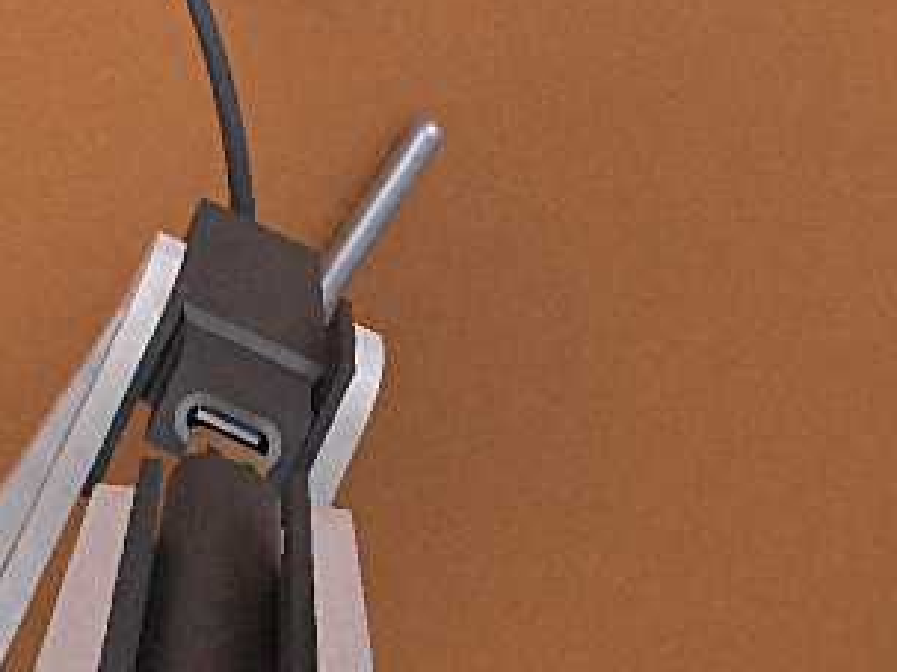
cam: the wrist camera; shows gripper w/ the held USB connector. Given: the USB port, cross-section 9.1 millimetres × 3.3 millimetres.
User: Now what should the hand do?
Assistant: It's lined up and straight, so slide it straight in.
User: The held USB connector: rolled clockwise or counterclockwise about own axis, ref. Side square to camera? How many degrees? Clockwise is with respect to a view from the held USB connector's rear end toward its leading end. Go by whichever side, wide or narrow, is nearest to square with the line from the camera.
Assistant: 20° clockwise
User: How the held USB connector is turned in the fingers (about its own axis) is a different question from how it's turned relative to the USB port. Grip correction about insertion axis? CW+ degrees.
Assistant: -20°
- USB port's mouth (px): (227, 432)
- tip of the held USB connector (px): (227, 450)
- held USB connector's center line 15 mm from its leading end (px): (218, 556)
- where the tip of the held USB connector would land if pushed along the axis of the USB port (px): (229, 429)
